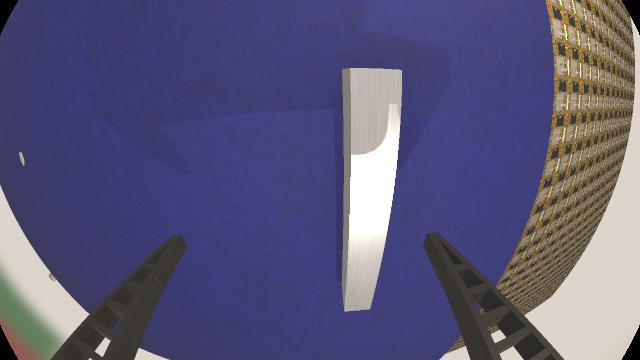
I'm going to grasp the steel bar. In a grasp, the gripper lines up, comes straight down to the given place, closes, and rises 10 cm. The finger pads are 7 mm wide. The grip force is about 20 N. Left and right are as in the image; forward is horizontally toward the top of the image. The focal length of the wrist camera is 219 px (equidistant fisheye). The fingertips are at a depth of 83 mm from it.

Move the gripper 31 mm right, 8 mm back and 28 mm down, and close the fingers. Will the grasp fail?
No.

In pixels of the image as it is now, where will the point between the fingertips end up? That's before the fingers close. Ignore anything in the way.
[363, 219]
